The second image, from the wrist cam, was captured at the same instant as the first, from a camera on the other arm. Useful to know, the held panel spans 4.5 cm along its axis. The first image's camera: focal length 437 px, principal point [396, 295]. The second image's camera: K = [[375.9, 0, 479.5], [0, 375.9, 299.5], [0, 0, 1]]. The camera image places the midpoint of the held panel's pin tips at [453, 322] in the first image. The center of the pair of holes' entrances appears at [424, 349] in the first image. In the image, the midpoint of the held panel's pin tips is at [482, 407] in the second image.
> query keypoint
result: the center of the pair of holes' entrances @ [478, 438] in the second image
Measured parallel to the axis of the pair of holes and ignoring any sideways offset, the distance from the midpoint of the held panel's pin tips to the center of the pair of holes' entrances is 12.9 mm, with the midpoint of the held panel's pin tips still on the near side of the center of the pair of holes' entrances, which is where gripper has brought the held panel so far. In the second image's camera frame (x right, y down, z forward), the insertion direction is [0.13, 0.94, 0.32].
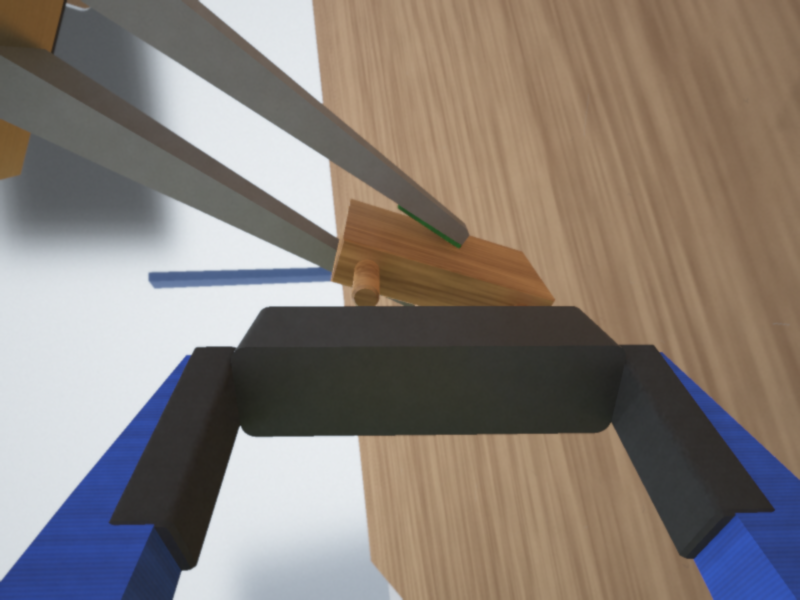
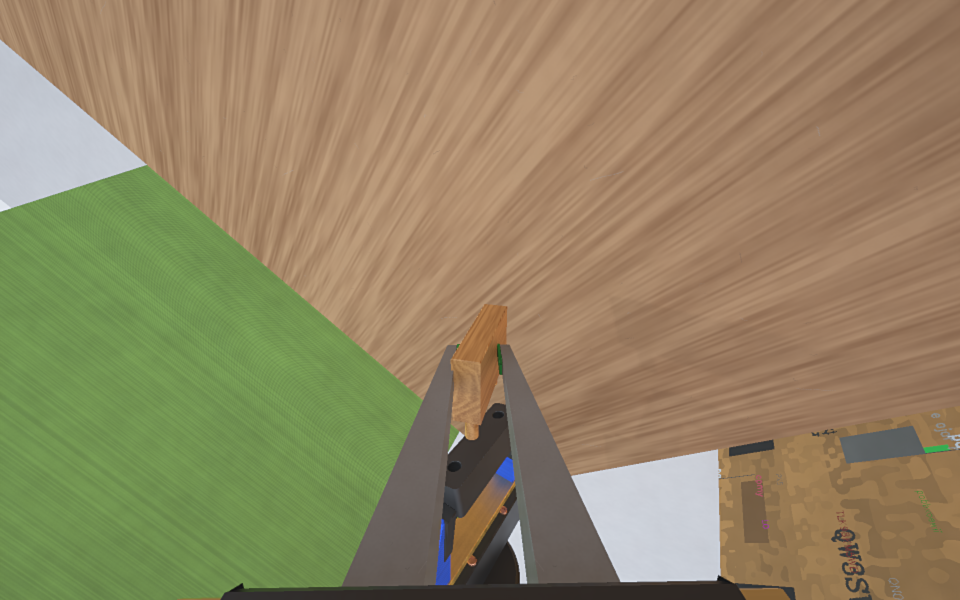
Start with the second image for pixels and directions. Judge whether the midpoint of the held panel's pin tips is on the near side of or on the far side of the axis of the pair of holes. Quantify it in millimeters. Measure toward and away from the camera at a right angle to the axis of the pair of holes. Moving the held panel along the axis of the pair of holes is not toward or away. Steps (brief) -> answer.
The second image: leading end at [482, 407], pair of holes at [478, 438]
The first image: leading end at [453, 322], pair of holes at [424, 349]
Let g be the gap along the axis, d the offset away from the second image's camera, and s the offset to the right in the second image
s ≈ 4.6 mm
In the second image it looks 13.9 mm out along the axis: 0.78 g + 0.62 d - 0.01 s = 13.9
In the first image it looks 4.8 mm out along the axis: 0.49 g - 0.66 d + 0.57 s = 4.8
Solving: g = 12.9 mm, d = 6.3 mm
Answer: far side, 6.3 mm
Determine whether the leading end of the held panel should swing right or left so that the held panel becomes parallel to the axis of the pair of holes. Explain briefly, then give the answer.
Leading end at [482, 407]
30 mm back along its center line: [482, 356]
If it were straight, that would be at [474, 354]
The difference has a component of 7.4 px right
At about 2.11 px/mm, that's 7.4 / 2.11 = 3.5 mm
Its back end leans asin(3.5 / 30) = 7° that way, so its leading end points left
Answer: right
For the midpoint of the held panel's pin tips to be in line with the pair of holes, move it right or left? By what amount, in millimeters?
left, 4.6 mm
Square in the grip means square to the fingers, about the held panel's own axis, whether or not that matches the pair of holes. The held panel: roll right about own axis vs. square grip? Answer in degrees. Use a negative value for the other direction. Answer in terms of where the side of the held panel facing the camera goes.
-15
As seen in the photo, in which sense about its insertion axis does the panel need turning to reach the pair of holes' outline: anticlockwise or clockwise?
clockwise
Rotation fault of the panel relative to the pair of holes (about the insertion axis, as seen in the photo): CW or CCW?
CCW
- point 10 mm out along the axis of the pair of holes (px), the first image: [420, 327]
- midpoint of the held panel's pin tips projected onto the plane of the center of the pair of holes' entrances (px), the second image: [485, 428]
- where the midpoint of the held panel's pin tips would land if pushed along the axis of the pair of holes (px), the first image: [463, 349]
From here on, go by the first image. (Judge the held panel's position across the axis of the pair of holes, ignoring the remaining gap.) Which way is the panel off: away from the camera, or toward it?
away
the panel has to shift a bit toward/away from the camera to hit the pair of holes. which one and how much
toward, 2.3 mm
